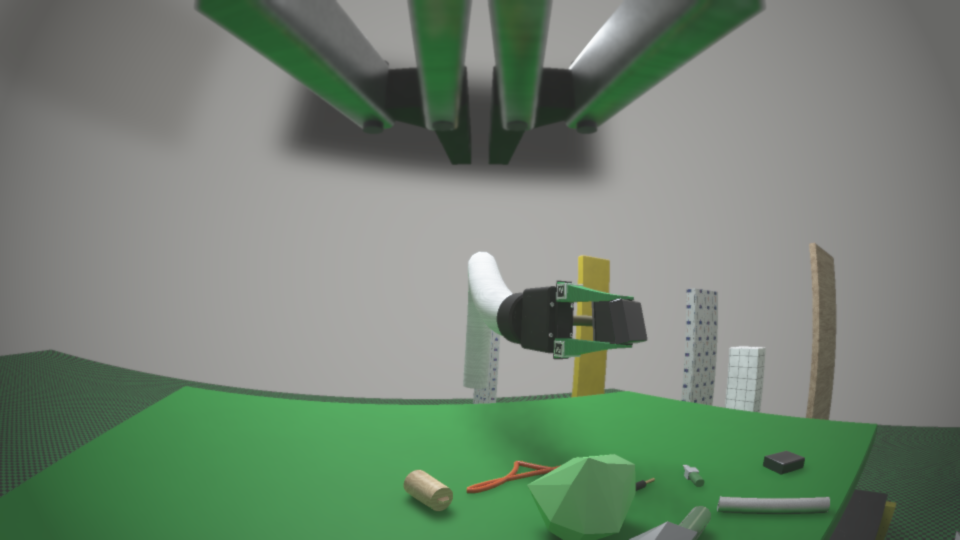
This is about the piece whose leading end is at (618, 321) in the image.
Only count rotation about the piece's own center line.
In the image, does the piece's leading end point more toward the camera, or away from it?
Toward

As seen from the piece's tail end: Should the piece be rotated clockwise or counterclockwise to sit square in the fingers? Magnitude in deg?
Counterclockwise, 15°
